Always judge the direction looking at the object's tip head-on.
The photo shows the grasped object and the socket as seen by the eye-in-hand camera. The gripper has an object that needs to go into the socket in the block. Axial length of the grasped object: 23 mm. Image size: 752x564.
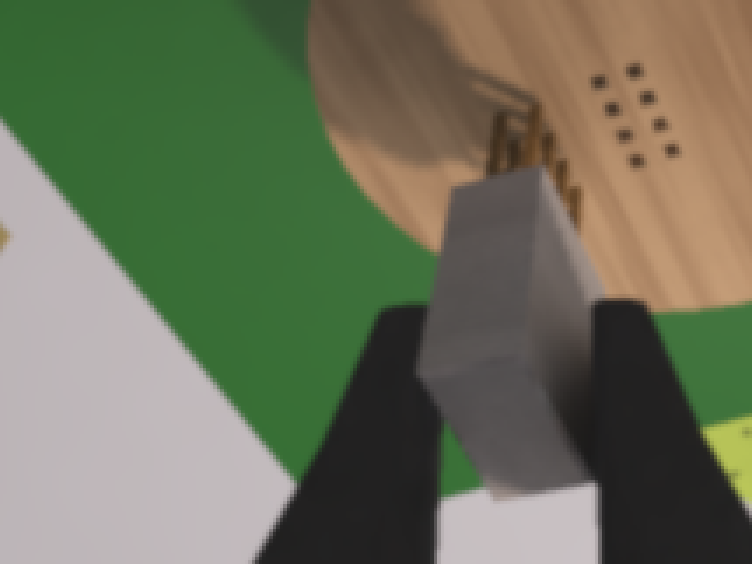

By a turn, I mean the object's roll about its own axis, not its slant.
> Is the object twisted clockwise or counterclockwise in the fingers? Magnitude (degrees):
clockwise, 20°
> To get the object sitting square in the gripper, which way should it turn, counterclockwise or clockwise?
counterclockwise
